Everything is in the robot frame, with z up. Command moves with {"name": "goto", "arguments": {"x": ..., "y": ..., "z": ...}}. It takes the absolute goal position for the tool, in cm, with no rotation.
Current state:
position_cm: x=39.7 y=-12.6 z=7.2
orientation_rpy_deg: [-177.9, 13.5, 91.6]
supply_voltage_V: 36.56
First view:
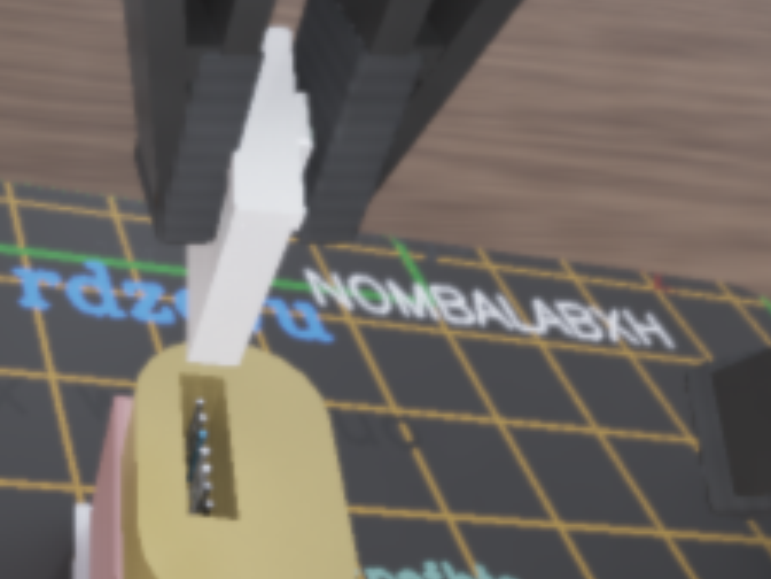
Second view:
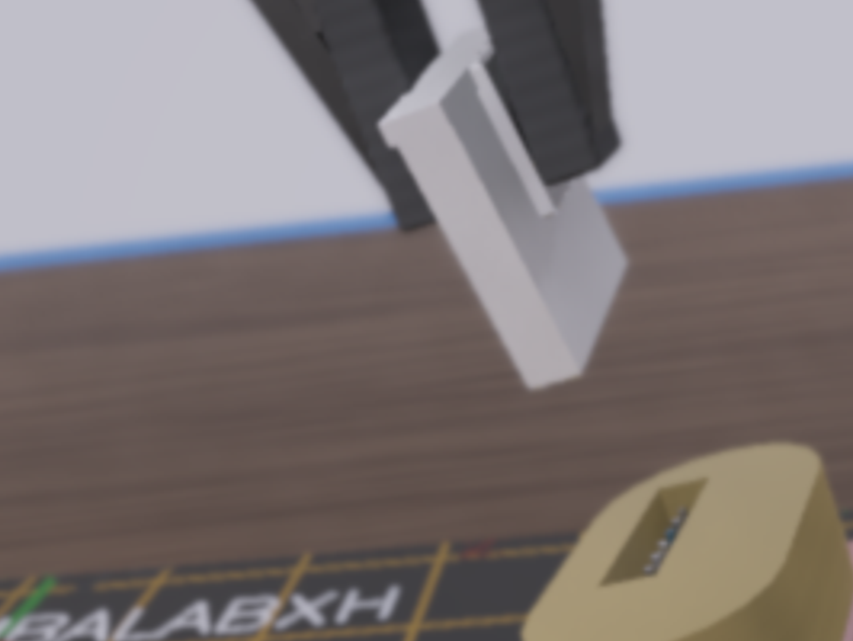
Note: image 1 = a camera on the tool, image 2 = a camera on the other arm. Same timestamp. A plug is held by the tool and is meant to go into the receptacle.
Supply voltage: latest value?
36.56 V

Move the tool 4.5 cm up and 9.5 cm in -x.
{"name": "goto", "arguments": {"x": 30.2, "y": -12.6, "z": 11.7}}
